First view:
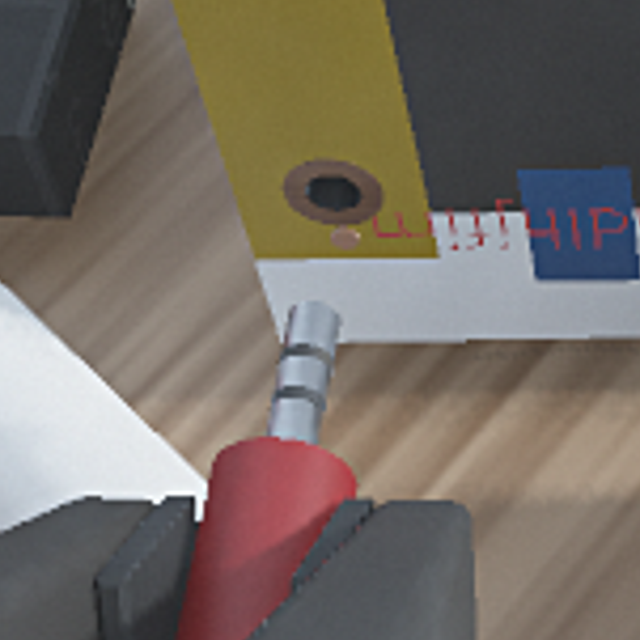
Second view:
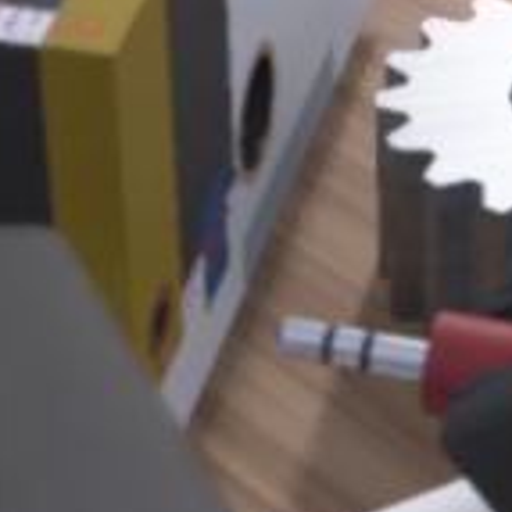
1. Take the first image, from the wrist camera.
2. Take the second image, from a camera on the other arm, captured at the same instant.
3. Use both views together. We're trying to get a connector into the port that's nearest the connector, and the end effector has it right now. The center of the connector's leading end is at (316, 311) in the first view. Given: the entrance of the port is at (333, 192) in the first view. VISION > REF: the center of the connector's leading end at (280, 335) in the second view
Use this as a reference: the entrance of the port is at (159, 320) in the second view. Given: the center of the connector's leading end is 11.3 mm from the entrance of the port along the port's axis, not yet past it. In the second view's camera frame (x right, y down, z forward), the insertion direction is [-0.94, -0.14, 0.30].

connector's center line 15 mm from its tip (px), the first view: (282, 491)
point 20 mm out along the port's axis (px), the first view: (302, 418)
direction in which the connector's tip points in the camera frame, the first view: [-0.01, -0.82, 0.58]
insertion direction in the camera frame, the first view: [-0.04, -0.82, 0.58]
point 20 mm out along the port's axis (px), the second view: (376, 355)
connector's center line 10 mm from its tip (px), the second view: (389, 355)
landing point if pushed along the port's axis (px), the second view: (159, 315)
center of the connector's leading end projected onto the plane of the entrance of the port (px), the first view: (332, 188)
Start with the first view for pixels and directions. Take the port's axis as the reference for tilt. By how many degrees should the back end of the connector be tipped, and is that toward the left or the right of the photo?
2°, toward the right.
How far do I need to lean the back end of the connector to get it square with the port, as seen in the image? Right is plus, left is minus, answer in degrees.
2°
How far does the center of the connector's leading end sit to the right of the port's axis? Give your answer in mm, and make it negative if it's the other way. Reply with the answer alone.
-0.1
